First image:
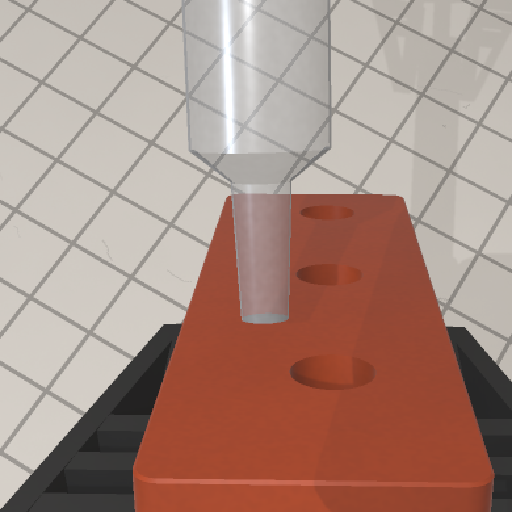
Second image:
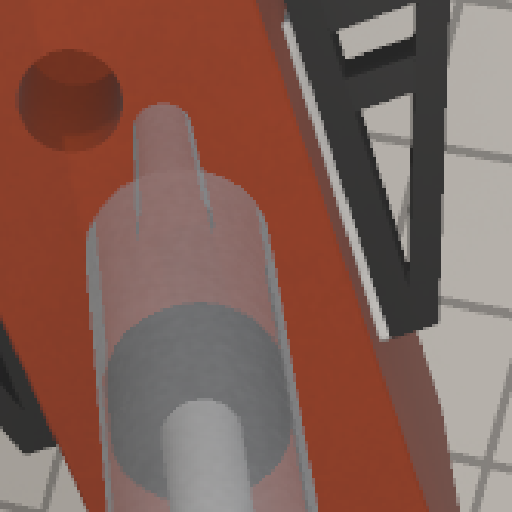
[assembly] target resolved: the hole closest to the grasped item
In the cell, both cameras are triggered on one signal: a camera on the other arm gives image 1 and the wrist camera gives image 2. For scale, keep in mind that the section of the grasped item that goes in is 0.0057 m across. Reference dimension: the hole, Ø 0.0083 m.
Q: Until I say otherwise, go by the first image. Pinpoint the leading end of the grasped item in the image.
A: [265, 318]

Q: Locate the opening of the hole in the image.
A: [332, 371]

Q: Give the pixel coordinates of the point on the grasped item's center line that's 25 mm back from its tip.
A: [257, 49]

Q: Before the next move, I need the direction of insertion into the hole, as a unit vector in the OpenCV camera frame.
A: [0.00, 0.92, 0.39]

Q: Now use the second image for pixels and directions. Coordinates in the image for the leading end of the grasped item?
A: [162, 130]

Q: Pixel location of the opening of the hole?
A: [70, 101]

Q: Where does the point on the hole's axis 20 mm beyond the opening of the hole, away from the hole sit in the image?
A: [60, 216]

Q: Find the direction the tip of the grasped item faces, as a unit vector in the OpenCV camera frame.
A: [-0.06, -0.74, 0.67]

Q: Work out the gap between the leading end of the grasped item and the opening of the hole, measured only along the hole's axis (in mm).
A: 4 mm

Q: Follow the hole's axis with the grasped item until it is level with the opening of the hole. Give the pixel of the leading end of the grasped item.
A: [162, 107]

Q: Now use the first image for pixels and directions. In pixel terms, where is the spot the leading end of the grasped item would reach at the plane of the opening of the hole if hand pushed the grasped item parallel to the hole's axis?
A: [265, 358]

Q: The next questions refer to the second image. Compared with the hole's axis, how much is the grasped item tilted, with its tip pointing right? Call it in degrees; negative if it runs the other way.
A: -5

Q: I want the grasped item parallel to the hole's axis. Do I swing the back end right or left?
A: left

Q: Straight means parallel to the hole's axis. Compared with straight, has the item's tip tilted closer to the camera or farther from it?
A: Closer to the camera.

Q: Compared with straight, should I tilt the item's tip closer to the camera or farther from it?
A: Farther from the camera.

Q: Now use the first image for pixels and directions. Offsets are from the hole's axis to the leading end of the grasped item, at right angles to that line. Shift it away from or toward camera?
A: Toward

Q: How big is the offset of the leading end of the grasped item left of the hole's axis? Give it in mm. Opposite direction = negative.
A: 7

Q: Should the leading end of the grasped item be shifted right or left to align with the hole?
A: right
